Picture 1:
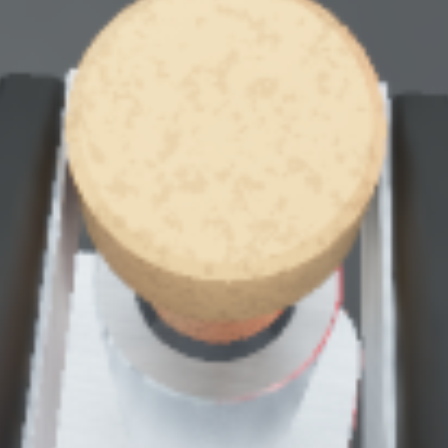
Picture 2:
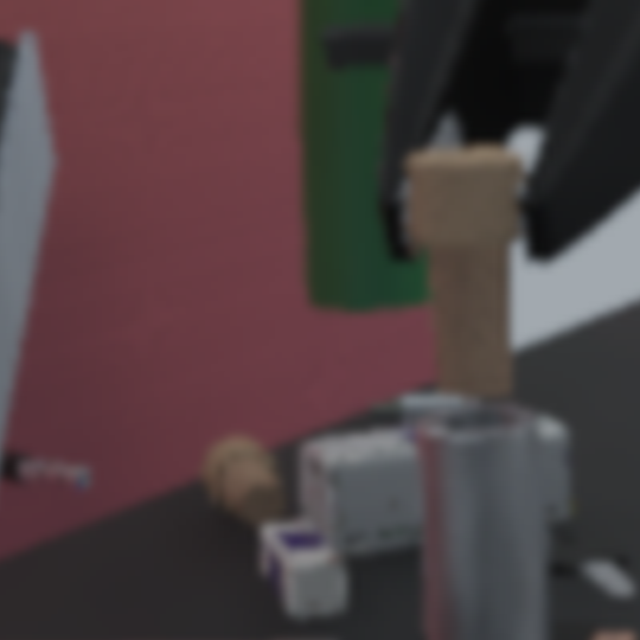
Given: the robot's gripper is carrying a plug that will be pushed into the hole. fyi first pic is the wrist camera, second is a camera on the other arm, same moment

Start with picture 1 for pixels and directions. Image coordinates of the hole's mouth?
x=217, y=279

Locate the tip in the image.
x=219, y=266

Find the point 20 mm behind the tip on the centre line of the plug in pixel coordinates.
x=221, y=209

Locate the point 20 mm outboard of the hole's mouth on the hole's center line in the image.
x=221, y=226

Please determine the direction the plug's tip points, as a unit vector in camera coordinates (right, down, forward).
[-0.01, 0.28, 0.96]

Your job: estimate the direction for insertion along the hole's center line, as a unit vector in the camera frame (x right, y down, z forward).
[-0.02, 0.28, 0.96]

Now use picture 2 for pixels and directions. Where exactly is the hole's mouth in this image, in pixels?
x=477, y=419

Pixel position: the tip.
x=475, y=390

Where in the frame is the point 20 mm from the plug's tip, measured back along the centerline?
x=471, y=282

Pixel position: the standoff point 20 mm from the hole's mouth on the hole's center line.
x=472, y=312

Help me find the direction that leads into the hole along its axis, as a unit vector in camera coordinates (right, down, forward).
[0.06, 1.00, 0.08]

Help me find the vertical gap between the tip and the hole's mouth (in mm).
5.5

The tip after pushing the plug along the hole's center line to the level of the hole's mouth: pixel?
x=477, y=419

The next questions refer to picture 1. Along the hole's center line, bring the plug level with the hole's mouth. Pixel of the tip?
x=217, y=279
